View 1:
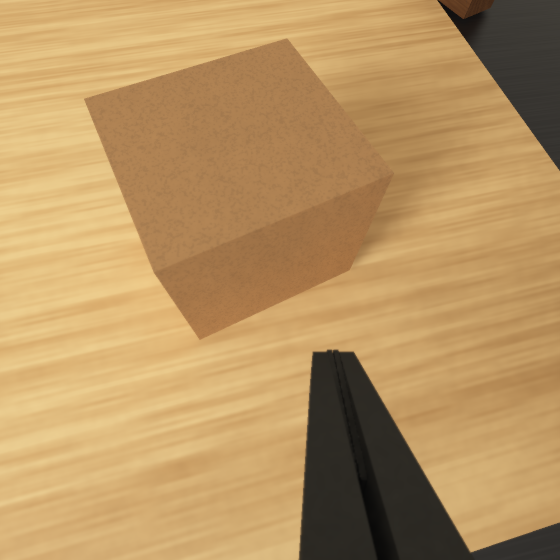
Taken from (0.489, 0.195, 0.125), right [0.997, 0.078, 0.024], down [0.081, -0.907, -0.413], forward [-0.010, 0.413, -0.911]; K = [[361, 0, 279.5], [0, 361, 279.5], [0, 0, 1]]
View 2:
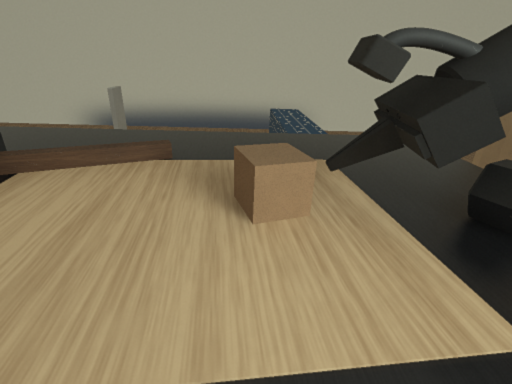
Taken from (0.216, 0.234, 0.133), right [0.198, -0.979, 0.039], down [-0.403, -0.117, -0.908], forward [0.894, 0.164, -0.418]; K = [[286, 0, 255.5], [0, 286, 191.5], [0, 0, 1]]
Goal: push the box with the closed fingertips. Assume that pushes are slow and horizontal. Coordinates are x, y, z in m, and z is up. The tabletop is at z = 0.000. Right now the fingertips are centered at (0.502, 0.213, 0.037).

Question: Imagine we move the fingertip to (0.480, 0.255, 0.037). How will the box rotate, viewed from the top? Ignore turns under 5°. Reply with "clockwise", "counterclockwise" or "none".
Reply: none

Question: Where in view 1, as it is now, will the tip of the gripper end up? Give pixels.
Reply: (256, 214)

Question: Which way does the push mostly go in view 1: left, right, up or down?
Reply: up

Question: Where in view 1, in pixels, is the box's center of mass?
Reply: (240, 199)

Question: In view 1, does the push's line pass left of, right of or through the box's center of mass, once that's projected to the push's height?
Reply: Through it

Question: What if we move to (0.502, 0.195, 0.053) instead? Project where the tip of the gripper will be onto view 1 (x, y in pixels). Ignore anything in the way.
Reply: (341, 450)
